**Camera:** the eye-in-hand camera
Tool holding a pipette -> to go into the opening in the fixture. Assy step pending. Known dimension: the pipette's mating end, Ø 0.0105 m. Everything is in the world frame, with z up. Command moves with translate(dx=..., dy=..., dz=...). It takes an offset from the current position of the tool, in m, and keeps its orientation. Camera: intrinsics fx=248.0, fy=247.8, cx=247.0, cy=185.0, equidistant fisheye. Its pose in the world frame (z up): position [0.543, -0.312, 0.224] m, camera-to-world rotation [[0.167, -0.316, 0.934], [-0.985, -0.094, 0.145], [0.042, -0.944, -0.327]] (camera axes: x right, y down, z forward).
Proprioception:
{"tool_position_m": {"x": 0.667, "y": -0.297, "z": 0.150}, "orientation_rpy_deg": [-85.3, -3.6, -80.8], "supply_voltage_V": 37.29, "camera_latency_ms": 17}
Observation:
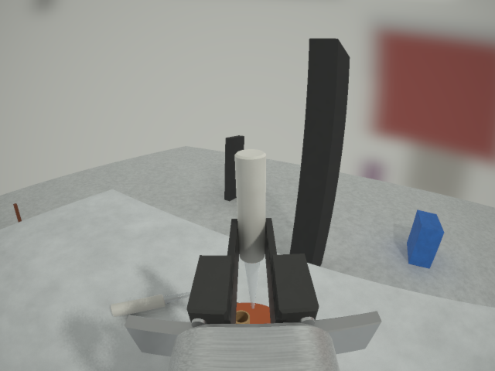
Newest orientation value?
[-85.3, -3.6, -80.8]

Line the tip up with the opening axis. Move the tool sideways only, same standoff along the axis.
translate(dx=-0.002, dy=0.008, dz=0.000)

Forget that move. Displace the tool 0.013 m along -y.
translate(dx=0.000, dy=-0.013, dz=0.000)
